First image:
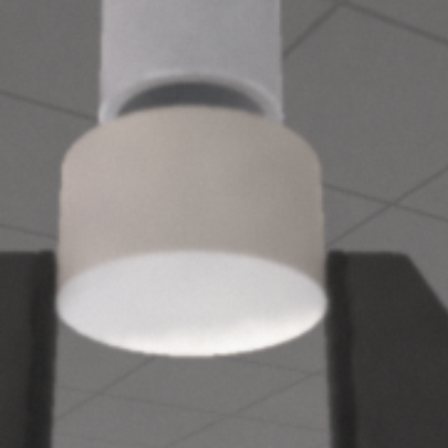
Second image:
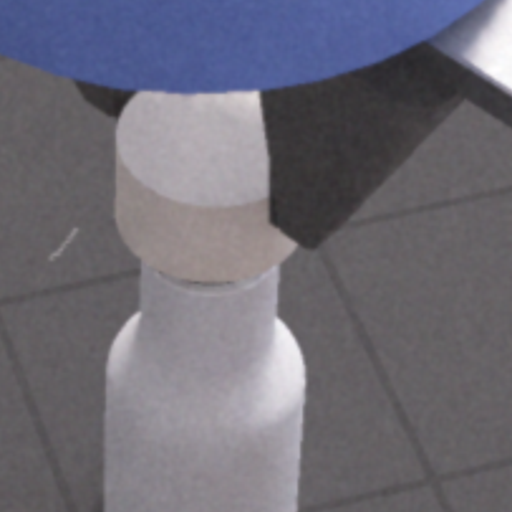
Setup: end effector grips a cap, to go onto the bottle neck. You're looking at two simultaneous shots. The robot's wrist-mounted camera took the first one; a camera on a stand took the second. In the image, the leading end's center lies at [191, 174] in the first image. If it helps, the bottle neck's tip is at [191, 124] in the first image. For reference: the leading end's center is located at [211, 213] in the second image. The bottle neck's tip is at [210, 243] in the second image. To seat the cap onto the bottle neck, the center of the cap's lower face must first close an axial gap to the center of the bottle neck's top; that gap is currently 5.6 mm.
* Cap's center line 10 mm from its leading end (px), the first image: [191, 270]
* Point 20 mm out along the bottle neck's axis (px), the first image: [191, 315]
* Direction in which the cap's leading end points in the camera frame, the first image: [0.00, -0.94, 0.35]
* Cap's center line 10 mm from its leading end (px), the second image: [213, 158]
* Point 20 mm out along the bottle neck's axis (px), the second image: [215, 132]
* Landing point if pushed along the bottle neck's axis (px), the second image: [209, 244]
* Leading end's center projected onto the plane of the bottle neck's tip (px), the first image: [191, 123]
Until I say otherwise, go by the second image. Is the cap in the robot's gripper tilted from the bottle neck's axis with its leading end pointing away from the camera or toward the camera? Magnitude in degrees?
0.0 degrees
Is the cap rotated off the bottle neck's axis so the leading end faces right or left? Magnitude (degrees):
0.0 degrees
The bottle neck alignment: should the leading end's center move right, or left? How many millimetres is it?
0.1 mm right
